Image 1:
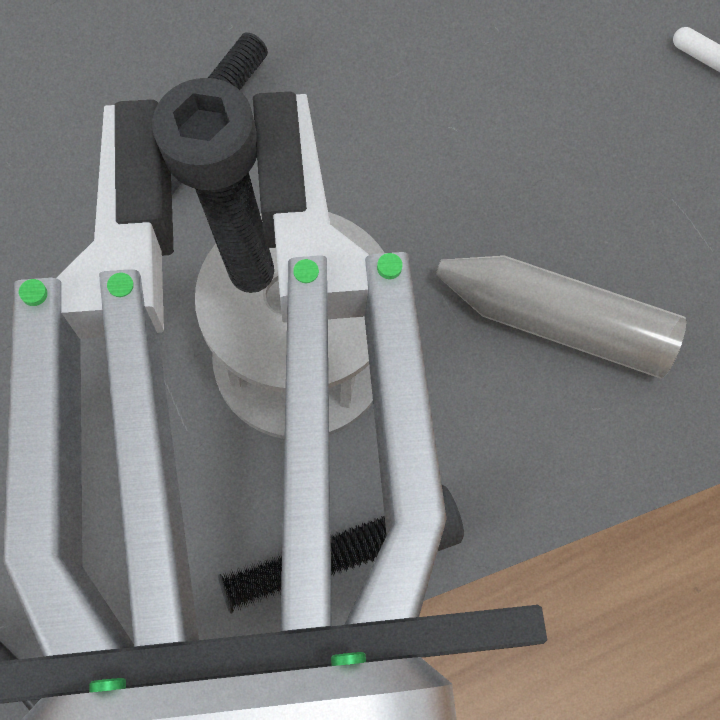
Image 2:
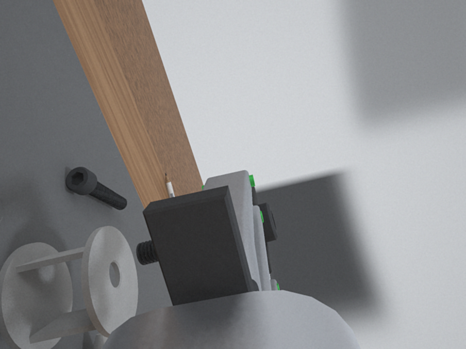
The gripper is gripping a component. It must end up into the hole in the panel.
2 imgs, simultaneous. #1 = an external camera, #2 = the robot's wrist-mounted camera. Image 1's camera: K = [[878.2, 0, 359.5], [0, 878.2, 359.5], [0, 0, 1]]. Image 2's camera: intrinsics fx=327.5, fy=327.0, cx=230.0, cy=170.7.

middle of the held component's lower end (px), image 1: [252, 272]
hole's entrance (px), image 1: [289, 292]
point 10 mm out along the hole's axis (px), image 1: [288, 275]
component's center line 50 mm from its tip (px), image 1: [219, 173]
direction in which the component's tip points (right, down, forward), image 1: [0.02, 0.31, 0.95]
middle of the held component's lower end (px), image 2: [141, 254]
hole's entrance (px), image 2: [115, 274]
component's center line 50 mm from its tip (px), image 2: [233, 230]
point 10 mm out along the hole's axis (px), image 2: [133, 270]
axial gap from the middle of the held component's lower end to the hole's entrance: 18 mm
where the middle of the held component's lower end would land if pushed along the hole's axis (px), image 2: [108, 261]
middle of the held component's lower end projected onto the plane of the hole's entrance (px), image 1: [256, 303]
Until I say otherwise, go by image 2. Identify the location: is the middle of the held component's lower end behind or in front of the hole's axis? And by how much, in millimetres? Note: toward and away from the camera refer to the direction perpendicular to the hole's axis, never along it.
in front, 6 mm
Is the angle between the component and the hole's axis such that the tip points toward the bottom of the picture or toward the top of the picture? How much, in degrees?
down, 1 deg
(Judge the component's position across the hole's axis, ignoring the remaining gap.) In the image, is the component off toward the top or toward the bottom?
Top
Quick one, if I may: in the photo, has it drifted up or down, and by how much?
Up, 7 mm
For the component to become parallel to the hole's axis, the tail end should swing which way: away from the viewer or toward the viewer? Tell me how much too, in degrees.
away, 6 deg
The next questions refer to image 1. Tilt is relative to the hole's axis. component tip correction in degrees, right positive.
-4
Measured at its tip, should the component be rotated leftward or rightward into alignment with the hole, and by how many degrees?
Leftward, 4°
